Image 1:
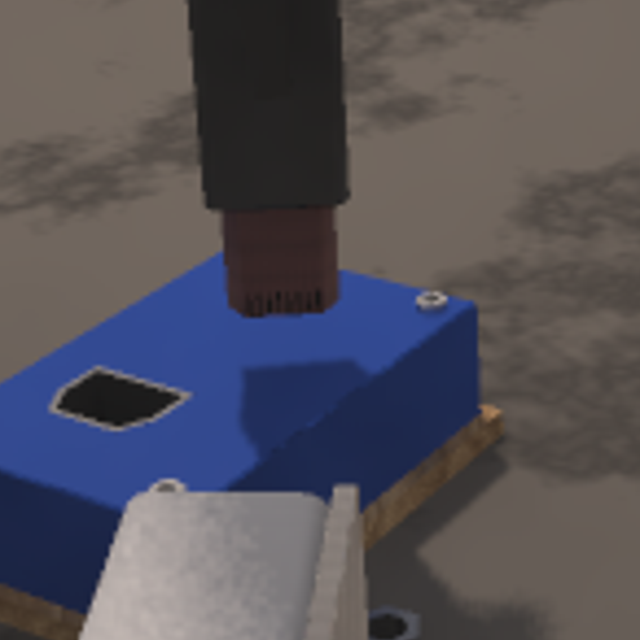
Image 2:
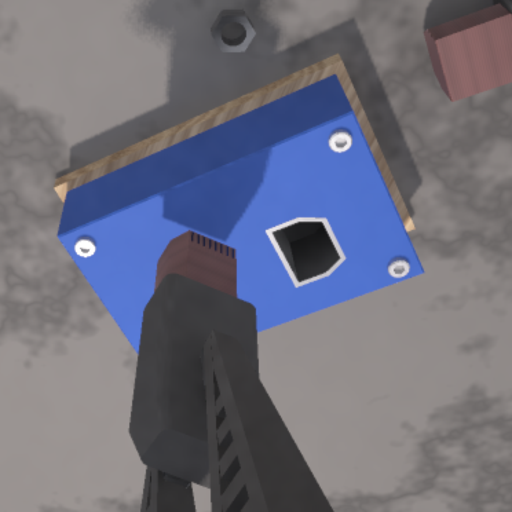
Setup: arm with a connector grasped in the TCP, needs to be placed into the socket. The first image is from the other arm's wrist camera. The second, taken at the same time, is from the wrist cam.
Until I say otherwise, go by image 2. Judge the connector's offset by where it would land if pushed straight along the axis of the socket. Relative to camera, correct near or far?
Far
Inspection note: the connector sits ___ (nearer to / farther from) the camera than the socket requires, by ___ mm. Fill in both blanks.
Nearer to, 10.9 mm
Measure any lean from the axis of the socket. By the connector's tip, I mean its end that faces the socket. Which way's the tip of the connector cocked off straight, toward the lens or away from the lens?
Toward
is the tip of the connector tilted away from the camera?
no
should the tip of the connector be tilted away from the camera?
yes
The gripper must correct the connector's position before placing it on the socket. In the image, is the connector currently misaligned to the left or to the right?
To the left
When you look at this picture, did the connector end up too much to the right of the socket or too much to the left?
left
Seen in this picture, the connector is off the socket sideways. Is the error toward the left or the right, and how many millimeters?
Toward the left, 26.1 mm
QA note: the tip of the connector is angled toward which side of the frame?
Right
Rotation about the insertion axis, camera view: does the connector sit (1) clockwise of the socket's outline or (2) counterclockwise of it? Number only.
2
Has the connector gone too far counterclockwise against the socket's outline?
Yes
